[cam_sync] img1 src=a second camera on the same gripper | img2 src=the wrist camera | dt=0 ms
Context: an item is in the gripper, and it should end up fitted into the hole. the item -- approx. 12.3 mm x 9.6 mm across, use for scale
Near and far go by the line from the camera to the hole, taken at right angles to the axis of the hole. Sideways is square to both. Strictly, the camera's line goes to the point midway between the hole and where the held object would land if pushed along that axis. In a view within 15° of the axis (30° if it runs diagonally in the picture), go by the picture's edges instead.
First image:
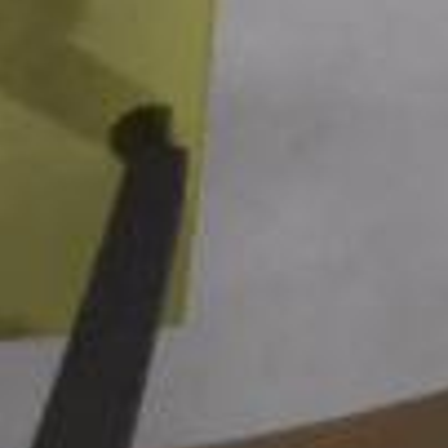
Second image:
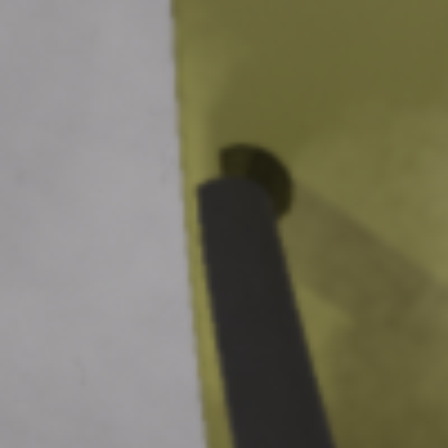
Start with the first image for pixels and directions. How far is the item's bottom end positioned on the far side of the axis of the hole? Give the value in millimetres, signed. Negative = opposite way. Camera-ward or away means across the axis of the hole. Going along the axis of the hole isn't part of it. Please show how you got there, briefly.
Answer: The first image: leading end at [164, 174], hole at [148, 136]
The second image: leading end at [225, 214], hole at [247, 187]
Let g be the gap along the axis, d the offset away from the first image's camera, and s the offset to the right in the first image
s ≈ 0.5 mm
In the first image it looks 6.5 mm out along the axis: 0.61 g + 0.79 d = 6.5
In the second image it looks 4.3 mm out along the axis: 0.49 g - 0.64 d + 0.6 s = 4.3
Solving: g = 9.4 mm, d = 1.0 mm
Answer: 1.0
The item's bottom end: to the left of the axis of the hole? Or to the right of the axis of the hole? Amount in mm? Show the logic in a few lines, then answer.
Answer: Leading end at [164, 174], hole at [148, 136]
Gap along the axis ≈ 9.4 mm
Pushed straight in, it lands at [152, 139]
Its miss has a component of 3.3 px right
Scale that way ≈ 6.47 px/mm
Offset = 3.3 / 6.47 = 0.5 mm
Answer: 0.5 mm right
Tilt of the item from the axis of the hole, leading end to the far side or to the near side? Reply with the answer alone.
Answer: far side
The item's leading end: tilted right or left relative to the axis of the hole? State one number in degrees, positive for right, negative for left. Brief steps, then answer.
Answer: Leading end at [164, 174]
50 mm back along its center line: [111, 378]
If it were straight, that would be at [248, 413]
The difference has a component of 115.7 px left
At about 8.87 px/mm, that's 115.7 / 8.87 = 13.0 mm
Its rear end leans asin(13.0 / 50) = 15° that way, so its leading end points right
Answer: 15
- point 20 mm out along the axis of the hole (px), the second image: [211, 262]
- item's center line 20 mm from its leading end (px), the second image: [244, 316]
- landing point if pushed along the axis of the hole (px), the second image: [241, 182]
